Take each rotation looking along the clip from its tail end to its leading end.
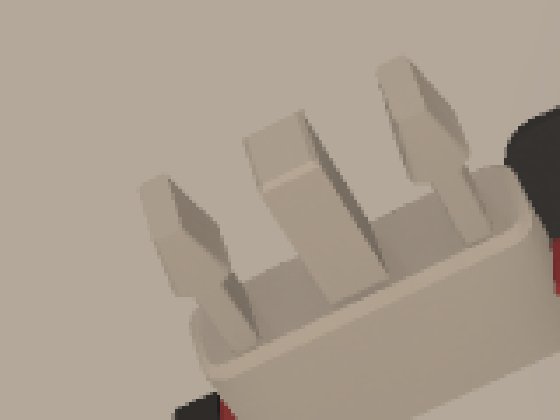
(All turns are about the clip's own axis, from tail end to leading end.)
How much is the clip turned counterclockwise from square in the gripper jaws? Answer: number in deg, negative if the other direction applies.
-12
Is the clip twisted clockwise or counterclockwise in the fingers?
clockwise
